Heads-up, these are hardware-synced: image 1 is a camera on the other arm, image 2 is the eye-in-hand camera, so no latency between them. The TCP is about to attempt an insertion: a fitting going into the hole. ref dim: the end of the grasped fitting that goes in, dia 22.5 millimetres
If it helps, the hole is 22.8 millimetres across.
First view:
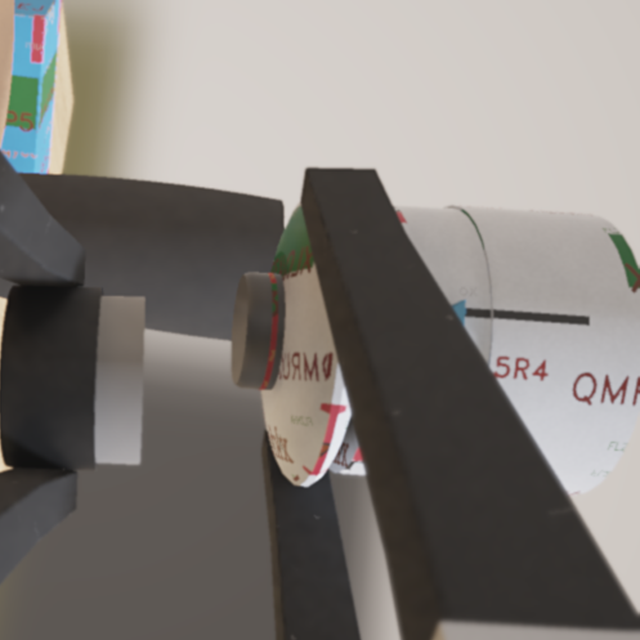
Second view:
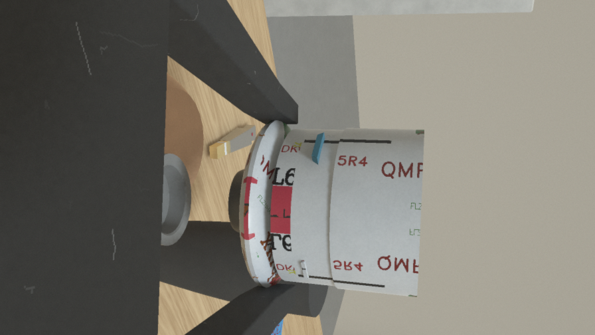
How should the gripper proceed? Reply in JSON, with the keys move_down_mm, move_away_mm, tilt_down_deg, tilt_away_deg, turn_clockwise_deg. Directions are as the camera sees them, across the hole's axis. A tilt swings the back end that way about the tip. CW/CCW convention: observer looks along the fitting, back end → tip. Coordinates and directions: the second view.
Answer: {"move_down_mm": -0.1, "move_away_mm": -15.9, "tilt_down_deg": -3, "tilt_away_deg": 1, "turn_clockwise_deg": 0}
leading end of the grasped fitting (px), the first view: [238, 329]
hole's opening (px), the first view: [142, 380]
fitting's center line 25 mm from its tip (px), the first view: [369, 339]
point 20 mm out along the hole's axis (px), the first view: [253, 384]
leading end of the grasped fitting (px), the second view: [239, 200]
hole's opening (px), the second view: [170, 199]
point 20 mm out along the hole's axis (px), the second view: [227, 200]
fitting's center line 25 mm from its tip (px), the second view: [308, 205]
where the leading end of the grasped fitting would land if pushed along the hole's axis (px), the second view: [192, 200]
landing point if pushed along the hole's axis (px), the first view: [143, 326]
